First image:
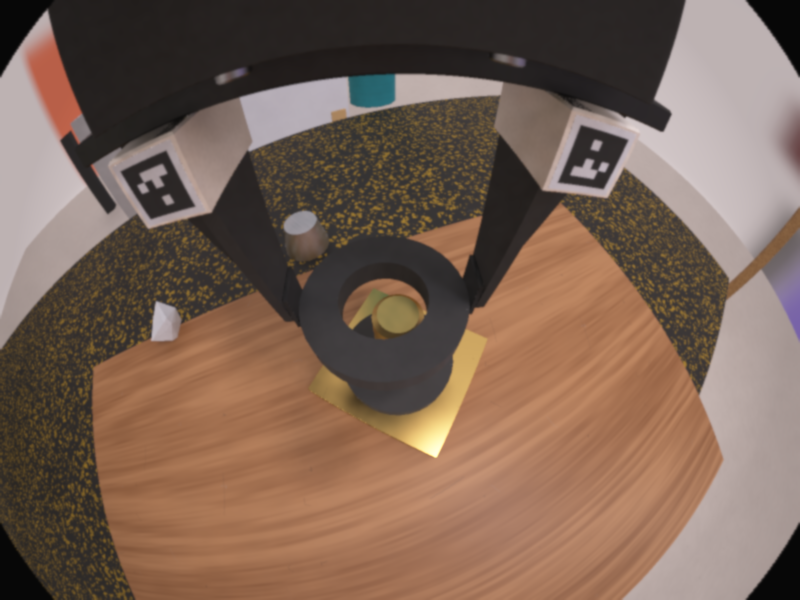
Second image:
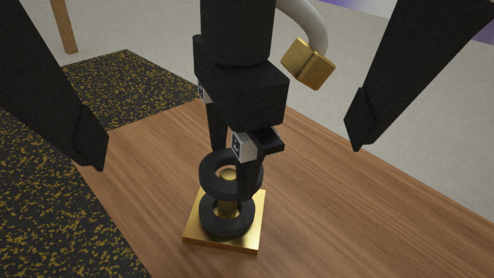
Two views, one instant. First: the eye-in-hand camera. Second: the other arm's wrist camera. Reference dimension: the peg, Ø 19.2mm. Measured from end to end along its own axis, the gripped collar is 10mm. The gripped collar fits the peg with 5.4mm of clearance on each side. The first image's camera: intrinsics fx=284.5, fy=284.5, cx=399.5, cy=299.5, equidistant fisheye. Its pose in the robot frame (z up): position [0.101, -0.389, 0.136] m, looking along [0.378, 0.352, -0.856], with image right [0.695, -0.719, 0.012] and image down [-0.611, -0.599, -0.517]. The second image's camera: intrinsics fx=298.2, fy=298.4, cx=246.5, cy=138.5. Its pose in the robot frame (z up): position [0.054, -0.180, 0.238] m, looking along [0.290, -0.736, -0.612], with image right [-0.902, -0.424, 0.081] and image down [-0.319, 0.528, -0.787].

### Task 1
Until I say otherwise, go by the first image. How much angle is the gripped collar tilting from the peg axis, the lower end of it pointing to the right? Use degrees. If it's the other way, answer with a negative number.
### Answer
0
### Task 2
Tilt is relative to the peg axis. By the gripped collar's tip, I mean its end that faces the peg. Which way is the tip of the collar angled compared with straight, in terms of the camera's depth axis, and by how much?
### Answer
Toward the camera, 2°
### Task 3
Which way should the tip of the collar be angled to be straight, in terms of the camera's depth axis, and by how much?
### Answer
Away from the camera, 2°
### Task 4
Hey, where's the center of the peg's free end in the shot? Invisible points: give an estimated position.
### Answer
(398, 313)
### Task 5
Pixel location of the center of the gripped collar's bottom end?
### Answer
(384, 312)
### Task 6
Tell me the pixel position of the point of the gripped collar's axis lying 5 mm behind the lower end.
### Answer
(383, 305)
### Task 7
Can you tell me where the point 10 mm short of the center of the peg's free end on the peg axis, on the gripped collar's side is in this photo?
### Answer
(398, 299)
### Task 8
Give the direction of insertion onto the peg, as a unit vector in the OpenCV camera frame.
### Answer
[-0.01, 0.52, 0.86]
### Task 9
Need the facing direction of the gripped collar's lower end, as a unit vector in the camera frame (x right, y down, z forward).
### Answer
[-0.01, 0.54, 0.84]
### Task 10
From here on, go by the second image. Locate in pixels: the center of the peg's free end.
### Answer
(229, 173)
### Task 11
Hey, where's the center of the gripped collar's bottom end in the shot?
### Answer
(231, 176)
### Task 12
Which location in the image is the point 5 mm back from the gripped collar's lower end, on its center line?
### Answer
(231, 172)
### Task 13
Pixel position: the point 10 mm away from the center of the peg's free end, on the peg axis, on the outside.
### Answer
(229, 165)
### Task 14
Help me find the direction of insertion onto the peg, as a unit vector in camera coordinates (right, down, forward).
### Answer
[-0.08, 0.79, 0.61]
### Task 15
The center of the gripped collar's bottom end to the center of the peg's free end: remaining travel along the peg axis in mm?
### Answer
1.0 mm
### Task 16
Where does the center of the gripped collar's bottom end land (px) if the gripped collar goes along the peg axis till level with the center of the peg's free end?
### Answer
(231, 177)
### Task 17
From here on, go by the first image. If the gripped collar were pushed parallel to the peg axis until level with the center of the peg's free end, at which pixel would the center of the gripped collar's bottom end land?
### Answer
(384, 314)
